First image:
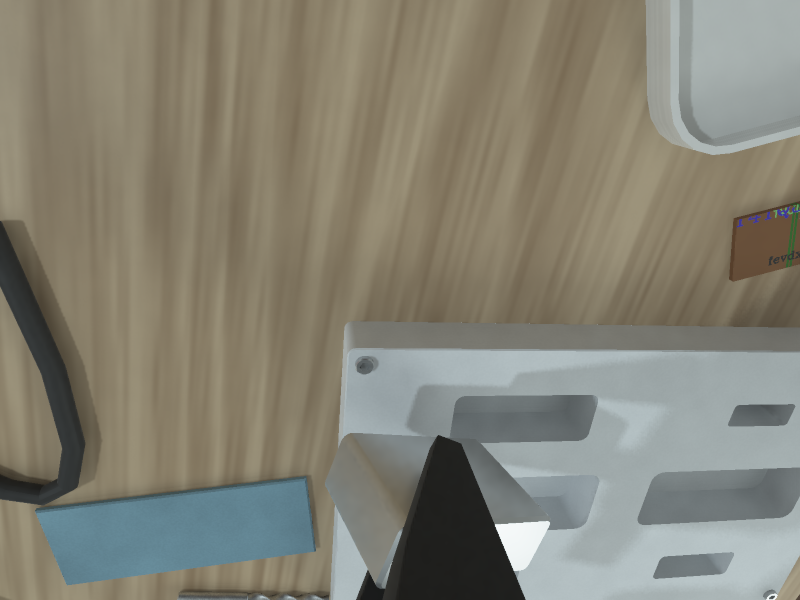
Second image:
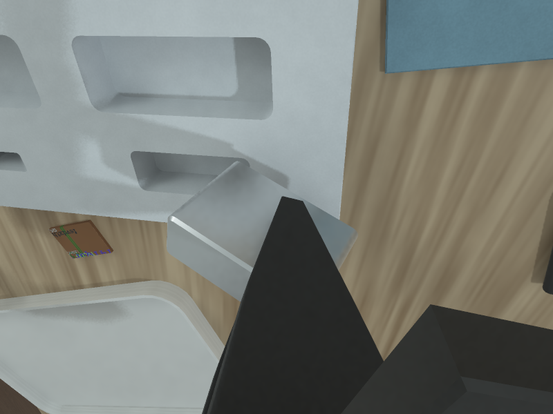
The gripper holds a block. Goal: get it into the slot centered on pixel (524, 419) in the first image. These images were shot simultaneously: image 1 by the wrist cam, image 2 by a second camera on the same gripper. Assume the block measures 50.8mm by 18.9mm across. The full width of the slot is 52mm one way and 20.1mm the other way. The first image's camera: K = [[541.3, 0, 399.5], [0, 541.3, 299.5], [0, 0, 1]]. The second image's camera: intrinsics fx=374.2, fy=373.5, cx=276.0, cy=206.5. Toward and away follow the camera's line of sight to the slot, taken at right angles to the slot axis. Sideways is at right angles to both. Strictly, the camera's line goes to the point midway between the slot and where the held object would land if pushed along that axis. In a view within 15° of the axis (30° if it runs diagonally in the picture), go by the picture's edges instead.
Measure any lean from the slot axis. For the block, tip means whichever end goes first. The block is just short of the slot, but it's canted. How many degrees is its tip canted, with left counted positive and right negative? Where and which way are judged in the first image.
+17°
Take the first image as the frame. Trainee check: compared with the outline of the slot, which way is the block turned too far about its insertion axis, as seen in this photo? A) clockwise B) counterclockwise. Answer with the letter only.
A
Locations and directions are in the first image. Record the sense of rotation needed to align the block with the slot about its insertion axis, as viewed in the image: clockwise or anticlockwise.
anticlockwise
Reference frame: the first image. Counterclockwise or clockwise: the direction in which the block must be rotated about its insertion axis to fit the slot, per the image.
counterclockwise
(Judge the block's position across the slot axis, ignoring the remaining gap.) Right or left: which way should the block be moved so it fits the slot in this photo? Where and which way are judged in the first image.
right
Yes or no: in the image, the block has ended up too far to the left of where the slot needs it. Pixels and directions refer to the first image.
Yes
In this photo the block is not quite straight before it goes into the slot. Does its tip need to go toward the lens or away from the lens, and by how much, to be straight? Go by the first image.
Away from the lens, 7°
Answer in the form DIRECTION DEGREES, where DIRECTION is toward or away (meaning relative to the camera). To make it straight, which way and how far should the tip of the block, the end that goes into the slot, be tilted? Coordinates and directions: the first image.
away 7
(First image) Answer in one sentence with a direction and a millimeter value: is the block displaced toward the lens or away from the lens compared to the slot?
It is displaced 18.8 mm toward the lens.
